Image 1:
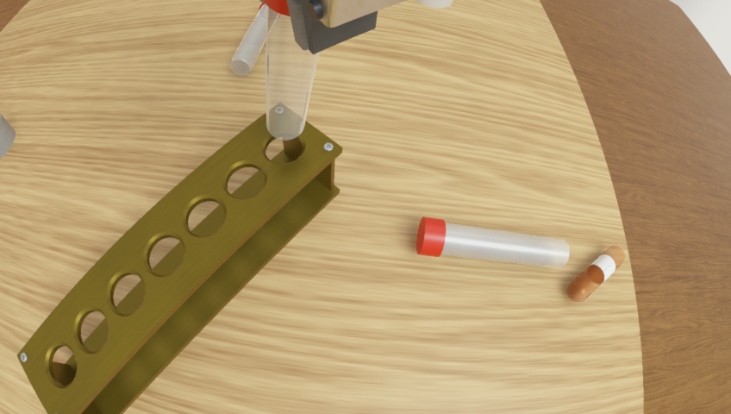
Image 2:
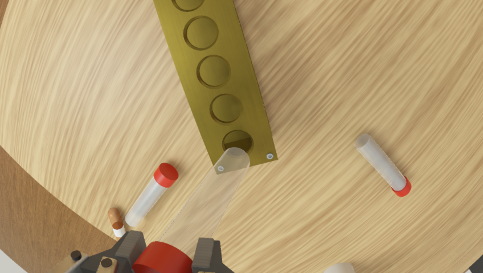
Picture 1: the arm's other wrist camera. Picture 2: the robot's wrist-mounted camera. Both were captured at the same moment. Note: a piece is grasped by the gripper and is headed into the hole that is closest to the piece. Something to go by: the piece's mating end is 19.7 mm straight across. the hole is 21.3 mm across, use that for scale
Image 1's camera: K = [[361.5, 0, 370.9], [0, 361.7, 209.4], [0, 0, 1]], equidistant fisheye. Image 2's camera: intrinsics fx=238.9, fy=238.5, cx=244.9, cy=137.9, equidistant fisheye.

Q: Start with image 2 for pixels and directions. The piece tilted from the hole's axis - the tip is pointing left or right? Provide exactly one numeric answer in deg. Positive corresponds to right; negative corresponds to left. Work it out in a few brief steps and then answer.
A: Tip at [236, 159]
50 mm back along its center line: [208, 204]
If it were straight, that would be at [233, 206]
The difference has a component of 24.9 px left
At about 1.92 px/mm, that's 24.9 / 1.92 = 13.0 mm
Its rear end leans asin(13.0 / 50) = 15° that way, so its tip points right
Answer: 15

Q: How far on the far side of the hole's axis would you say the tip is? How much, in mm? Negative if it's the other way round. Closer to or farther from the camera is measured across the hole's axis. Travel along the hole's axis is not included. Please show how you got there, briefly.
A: Image 2: tip at [236, 159], hole at [237, 144]
Image 1: tip at [285, 123], hole at [283, 146]
Let g be the gap along the axis, d the offset away from image 2's camera, and s the offset to the right in image 2
s ≈ 0.0 mm
In image 2 it looks 10.3 mm out along the axis: 0.44 g + 0.9 d = 10.3
In image 1 it looks 11.3 mm out along the axis: 0.61 g + 0.2 d + 0.77 s = 11.3
Solving: g = 17.6 mm, d = 2.8 mm
Answer: 2.8

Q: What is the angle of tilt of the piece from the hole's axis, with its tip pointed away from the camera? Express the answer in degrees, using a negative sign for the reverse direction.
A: -1

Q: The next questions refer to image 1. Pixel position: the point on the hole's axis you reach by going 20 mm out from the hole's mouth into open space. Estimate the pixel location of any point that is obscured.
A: [279, 122]

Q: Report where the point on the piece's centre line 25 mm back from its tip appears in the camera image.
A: [287, 98]

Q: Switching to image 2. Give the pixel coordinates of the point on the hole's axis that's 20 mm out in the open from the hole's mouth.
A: [236, 157]

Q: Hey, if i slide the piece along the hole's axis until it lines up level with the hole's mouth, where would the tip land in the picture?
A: [237, 148]

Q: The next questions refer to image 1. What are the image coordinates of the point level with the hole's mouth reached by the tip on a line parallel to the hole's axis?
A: [288, 144]
